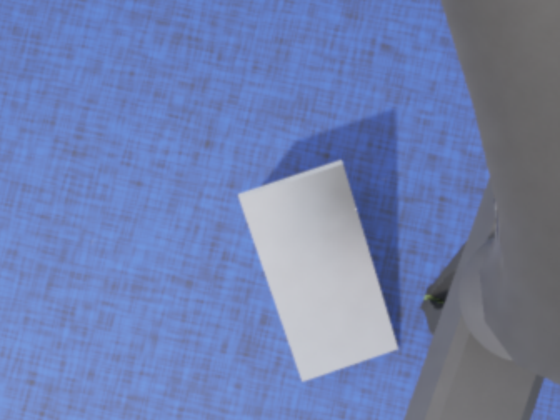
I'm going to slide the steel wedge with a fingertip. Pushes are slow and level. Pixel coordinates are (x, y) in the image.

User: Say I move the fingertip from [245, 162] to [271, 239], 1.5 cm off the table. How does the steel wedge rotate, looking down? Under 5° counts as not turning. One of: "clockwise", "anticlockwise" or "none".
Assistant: anticlockwise
